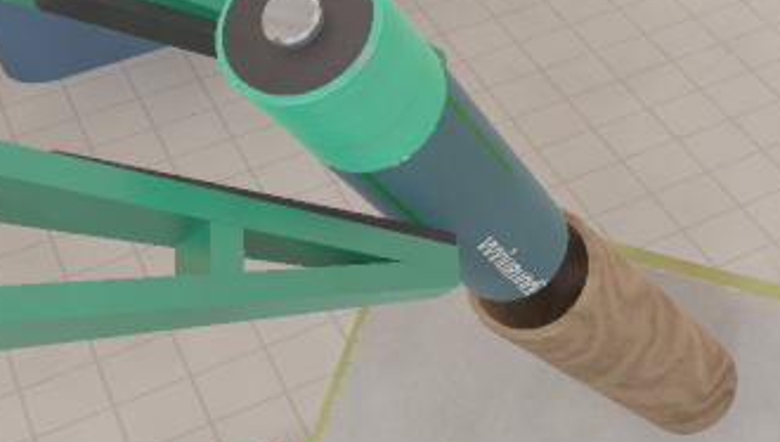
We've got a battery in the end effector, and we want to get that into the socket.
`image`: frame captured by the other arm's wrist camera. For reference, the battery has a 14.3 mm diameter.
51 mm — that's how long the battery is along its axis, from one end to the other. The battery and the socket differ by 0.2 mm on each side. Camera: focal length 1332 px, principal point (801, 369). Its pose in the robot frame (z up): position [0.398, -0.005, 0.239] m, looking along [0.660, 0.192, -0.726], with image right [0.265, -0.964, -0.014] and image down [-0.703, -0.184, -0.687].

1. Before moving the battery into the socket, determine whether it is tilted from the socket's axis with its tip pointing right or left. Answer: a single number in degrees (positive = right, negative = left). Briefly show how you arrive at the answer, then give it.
Tip at (509, 243)
50 mm back along its center line: (296, 22)
If it were straight, that would be at (251, 52)
The difference has a component of 41.6 px right
At about 11.2 px/mm, that's 41.6 / 11.2 = 3.7 mm
Its back end leans asin(3.7 / 50) = 4° that way, so its tip points left
Answer: -4
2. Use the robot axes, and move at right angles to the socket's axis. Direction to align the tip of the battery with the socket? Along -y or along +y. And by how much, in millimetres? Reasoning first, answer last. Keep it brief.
Move right ≈ 0.3 mm, along [0.16, -0.97, 0.17]
Move down in the image ≈ 1.5 mm, along [-0.83, -0.22, -0.51]
y: 0.3 × -0.97 + 1.5 × -0.22 = -0.6 mm
Answer: -y, 0.6 mm
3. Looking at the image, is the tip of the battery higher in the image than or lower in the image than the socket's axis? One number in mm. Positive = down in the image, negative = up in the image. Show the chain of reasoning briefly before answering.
Tip at (509, 243), socket at (530, 270)
Gap along the axis ≈ 5.6 mm
Pushed straight in, it lands at (529, 258)
Its miss has a component of 12.3 px up in the image
Scale that way ≈ 7.96 px/mm
Offset = 12.3 / 7.96 = 1.5 mm
Answer: -1.5
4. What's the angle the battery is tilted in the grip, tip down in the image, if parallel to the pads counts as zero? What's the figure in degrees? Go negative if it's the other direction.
2
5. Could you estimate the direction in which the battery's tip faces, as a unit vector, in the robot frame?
[0.48, 0.00, -0.88]
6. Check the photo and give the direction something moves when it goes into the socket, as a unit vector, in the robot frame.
[0.53, -0.06, -0.85]
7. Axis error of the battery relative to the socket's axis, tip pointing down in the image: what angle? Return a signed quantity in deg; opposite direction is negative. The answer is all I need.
3
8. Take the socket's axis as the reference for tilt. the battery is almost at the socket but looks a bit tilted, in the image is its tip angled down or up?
its tip is angled down.
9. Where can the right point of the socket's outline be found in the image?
(588, 266)
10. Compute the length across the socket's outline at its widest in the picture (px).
123 px
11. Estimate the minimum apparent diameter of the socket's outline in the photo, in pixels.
109 px
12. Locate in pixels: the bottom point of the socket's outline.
(527, 329)
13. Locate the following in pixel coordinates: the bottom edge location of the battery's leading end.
(505, 301)
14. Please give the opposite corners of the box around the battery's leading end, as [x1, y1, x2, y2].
[451, 187, 569, 301]
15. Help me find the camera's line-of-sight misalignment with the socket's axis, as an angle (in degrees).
29 degrees
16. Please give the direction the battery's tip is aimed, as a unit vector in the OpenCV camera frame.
[0.13, 0.27, 0.95]
